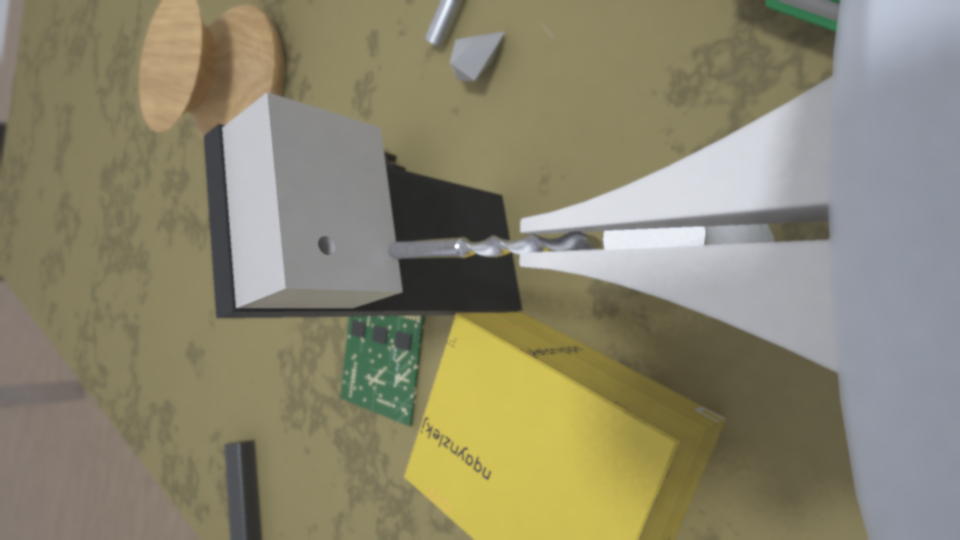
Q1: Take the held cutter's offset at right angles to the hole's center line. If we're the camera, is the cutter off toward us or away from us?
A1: away from us
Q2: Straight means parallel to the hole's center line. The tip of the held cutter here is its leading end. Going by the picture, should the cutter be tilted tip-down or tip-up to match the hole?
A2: tip-down
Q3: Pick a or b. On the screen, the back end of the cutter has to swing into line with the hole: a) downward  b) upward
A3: b
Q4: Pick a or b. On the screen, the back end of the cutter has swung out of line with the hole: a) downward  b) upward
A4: a
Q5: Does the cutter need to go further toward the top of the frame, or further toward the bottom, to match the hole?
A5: Further toward the top
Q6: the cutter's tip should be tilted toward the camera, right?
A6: yes
